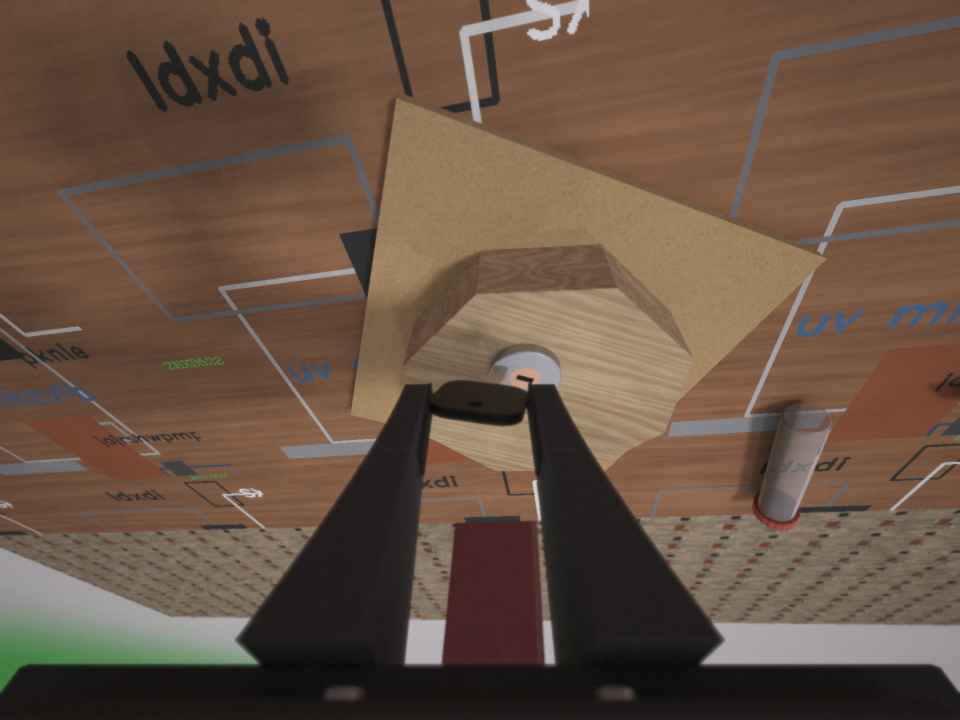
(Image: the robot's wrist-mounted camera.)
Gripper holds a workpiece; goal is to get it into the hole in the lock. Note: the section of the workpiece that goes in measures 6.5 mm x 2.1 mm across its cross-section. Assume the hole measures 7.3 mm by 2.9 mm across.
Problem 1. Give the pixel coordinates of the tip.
[500, 367]
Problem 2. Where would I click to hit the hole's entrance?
[525, 378]
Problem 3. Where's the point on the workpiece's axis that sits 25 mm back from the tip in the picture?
[489, 386]
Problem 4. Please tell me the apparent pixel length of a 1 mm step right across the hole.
2.5
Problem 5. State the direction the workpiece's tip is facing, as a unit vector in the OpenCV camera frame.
[0.20, -0.22, 0.95]
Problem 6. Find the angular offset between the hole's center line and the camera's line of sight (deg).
46
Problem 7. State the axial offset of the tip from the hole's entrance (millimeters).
3.4
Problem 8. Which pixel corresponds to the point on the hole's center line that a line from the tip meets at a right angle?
[525, 385]
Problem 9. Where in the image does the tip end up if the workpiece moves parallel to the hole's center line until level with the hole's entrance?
[501, 361]
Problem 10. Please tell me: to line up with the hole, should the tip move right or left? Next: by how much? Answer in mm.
9.4 mm right
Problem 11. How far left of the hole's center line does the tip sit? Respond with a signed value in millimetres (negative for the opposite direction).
9.4
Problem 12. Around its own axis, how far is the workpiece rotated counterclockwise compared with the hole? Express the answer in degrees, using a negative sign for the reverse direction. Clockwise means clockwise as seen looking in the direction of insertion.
18
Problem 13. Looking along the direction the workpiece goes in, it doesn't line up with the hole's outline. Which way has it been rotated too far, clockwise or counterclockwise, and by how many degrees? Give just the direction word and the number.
counterclockwise 18
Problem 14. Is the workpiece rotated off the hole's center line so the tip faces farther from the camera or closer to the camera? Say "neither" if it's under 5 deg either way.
farther
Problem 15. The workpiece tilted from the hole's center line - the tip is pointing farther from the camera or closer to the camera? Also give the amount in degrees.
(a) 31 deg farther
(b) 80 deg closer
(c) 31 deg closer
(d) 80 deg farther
a
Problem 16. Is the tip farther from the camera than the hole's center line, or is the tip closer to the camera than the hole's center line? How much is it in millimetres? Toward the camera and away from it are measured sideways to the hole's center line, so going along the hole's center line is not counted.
9.9 mm closer
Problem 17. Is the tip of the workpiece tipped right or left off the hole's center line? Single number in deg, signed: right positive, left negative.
7
